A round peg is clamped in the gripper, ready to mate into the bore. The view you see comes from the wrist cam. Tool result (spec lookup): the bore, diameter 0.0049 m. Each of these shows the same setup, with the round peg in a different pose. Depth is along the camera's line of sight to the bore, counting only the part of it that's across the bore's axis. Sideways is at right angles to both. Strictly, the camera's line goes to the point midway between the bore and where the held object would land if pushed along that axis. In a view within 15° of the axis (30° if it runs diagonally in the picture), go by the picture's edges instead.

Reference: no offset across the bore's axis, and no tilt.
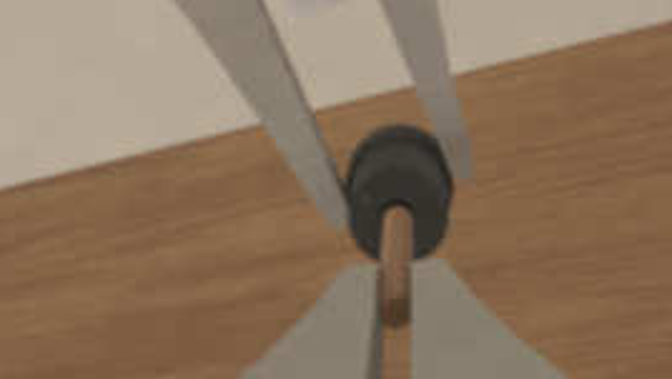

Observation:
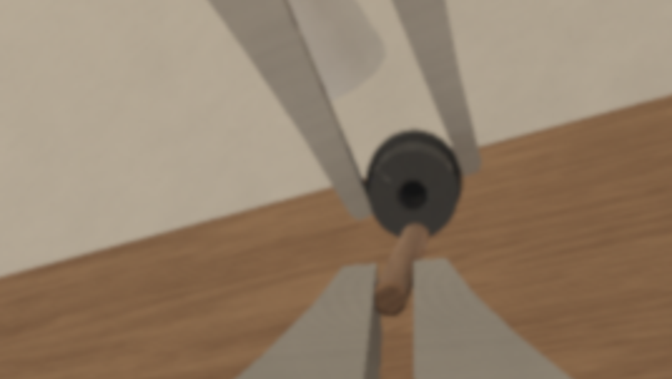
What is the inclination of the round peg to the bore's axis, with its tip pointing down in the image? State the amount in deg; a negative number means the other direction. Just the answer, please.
0
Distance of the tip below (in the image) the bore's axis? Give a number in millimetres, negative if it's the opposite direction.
3.3
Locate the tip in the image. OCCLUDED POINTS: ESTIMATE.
[415, 237]
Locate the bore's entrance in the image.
[413, 195]

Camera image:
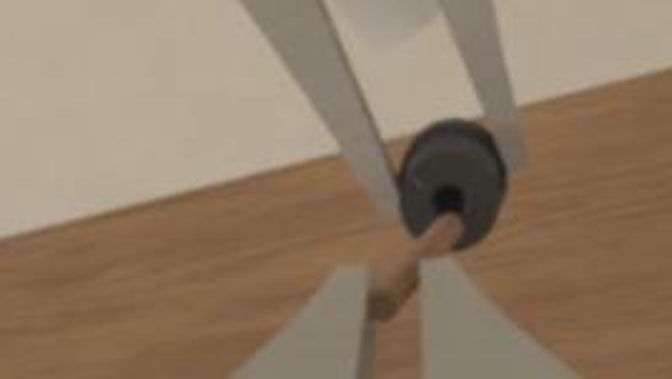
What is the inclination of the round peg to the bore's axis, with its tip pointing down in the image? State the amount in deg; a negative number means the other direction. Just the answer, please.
0
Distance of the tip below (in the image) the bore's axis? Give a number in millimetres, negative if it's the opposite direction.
3.5
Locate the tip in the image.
[450, 226]
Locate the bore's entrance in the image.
[449, 202]

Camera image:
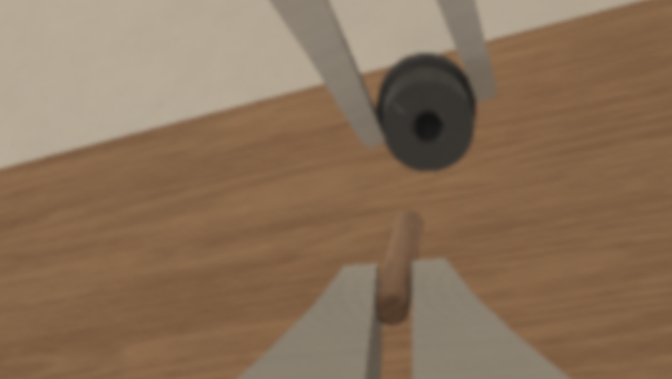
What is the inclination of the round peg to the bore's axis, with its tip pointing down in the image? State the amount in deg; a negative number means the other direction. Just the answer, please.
1
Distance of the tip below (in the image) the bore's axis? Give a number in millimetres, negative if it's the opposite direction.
11.1
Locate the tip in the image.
[409, 223]
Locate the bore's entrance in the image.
[428, 126]

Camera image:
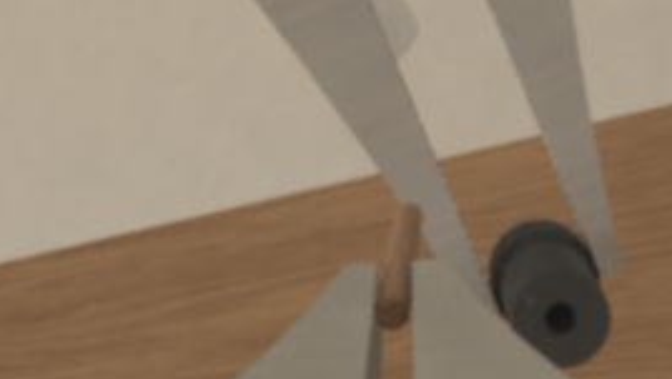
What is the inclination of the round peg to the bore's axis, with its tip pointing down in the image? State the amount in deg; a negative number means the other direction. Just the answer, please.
-3
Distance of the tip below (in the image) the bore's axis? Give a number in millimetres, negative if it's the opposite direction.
-15.9
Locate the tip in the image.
[409, 216]
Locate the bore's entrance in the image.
[561, 319]

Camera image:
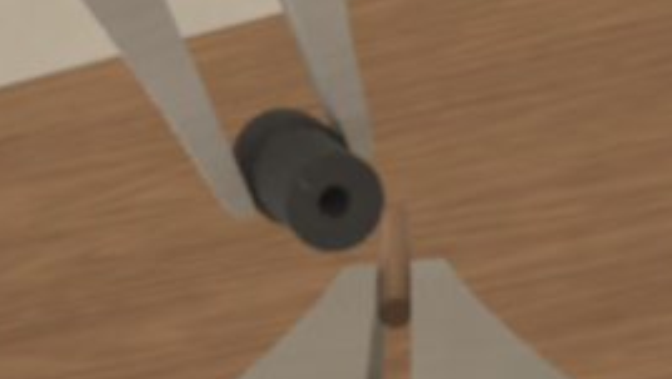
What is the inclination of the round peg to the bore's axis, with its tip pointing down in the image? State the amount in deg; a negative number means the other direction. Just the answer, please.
1
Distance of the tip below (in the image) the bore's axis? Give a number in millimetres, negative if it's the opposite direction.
2.5
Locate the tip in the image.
[398, 219]
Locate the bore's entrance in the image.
[335, 202]

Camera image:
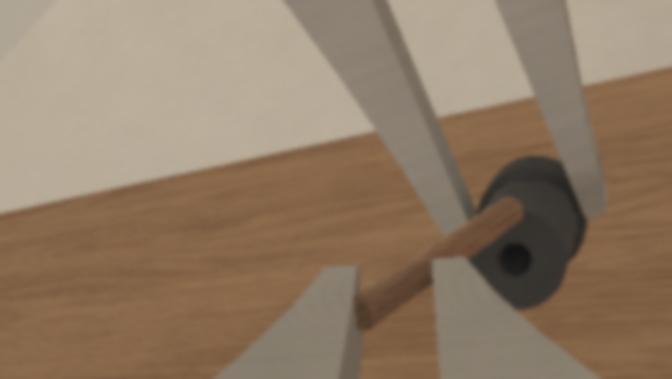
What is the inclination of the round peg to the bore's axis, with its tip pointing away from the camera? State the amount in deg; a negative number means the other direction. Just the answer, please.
-7
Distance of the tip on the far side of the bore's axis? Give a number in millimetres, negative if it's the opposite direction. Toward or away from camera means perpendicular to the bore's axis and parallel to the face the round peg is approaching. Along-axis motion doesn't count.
-6.7
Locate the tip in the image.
[511, 209]
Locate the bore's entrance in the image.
[515, 260]

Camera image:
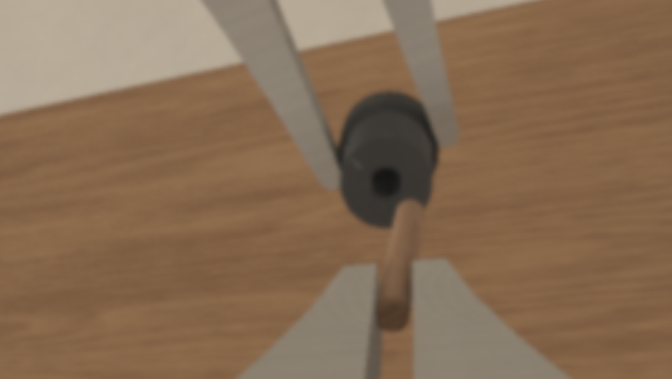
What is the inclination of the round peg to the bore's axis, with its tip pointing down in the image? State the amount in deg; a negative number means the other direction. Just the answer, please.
1
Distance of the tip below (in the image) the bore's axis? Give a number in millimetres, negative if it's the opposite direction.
-0.1
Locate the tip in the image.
[410, 212]
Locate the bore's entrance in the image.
[386, 183]
